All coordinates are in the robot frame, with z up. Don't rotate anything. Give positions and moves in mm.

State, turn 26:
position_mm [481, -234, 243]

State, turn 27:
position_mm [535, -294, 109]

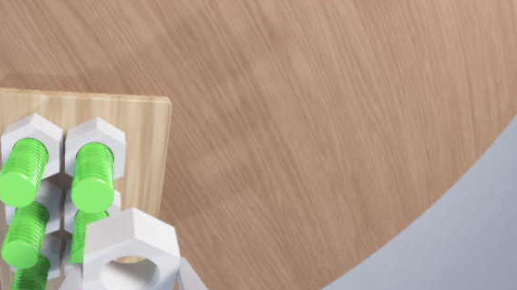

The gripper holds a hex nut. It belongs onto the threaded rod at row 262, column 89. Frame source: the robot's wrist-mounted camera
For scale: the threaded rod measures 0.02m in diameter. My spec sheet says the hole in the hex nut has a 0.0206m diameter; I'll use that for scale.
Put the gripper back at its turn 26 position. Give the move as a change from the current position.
[-54, 60, 134]

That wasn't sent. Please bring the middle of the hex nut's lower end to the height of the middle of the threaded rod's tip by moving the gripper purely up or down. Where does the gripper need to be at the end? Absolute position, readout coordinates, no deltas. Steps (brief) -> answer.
Now at [535, -294, 109]
Move by [0, 0, -32]
x: 535 + 0 = 535
y: -294 + 0 = -294
z: 109 - 32 = 77
Answer: [535, -294, 77]
